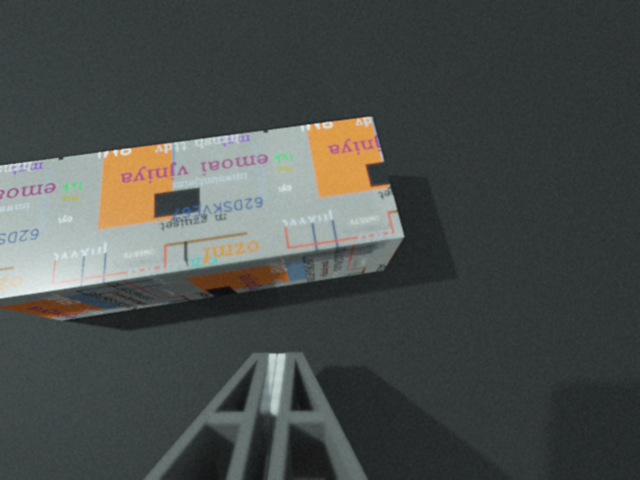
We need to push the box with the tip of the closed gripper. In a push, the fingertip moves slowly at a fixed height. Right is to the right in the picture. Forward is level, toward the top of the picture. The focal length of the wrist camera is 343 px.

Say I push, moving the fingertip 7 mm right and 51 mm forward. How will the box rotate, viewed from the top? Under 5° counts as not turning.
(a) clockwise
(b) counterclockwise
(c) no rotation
b
